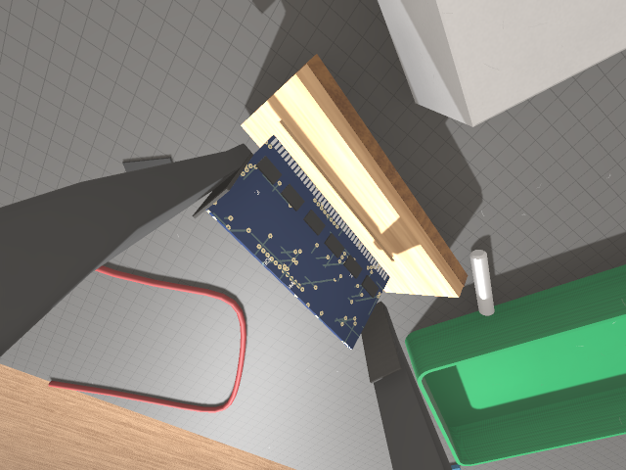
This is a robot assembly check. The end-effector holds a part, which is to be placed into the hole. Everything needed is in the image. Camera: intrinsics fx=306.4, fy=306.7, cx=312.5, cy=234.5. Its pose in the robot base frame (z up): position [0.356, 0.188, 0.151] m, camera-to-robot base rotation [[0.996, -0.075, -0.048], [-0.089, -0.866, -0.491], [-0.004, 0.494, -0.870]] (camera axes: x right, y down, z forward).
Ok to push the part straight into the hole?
Not yet. Move the part 0.2 cm to the left. Then slide it straight in.
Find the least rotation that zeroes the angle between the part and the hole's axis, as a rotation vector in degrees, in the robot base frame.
[0, 1, 1]
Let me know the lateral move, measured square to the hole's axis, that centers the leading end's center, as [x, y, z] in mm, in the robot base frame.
[-1.5, 1.0, -0.7]
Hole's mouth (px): (343, 199)
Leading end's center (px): (338, 214)
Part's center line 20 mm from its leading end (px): (314, 247)
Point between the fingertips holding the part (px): (313, 245)
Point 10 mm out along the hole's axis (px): (332, 214)
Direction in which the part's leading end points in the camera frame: [0.52, -0.72, 0.46]
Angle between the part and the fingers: 42°
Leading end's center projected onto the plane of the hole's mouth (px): (346, 201)
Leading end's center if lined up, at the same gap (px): (334, 212)
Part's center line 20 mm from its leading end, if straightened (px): (315, 248)
